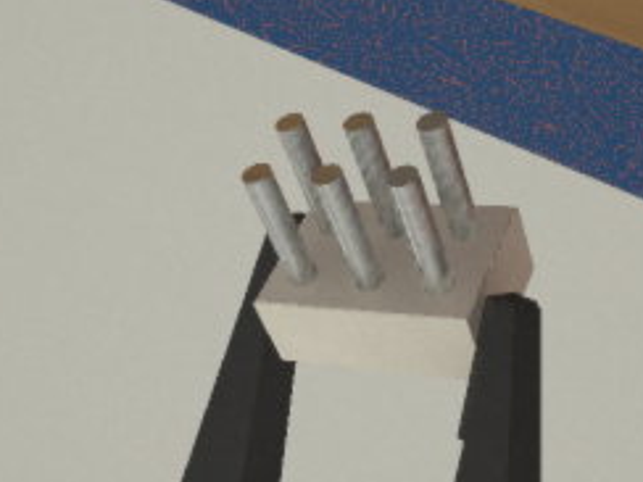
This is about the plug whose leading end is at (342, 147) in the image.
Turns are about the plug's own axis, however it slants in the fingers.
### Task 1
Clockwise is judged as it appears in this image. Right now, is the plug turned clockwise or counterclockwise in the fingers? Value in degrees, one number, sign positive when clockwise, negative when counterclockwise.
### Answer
-19

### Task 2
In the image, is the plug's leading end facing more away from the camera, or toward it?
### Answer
toward
